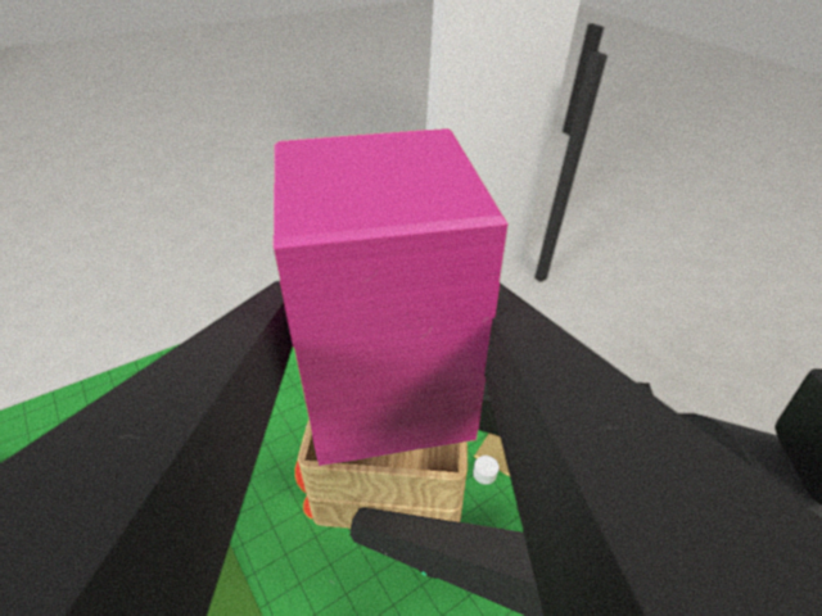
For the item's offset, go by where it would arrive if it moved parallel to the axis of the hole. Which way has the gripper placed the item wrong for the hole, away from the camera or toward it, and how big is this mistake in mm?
Toward the camera, 5.2 mm.

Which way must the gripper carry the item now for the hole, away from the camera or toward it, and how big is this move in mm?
Away from the camera, 5.2 mm.

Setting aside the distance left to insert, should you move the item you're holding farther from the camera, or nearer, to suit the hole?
Farther

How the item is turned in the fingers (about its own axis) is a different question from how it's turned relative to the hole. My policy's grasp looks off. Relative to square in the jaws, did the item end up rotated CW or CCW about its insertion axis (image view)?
CCW

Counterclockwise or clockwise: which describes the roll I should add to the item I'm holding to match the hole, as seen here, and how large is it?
Clockwise, 16°.

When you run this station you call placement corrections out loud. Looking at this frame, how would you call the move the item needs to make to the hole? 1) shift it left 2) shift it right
2

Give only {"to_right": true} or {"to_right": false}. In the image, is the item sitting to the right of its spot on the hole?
{"to_right": false}

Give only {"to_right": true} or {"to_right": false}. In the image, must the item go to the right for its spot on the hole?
{"to_right": true}
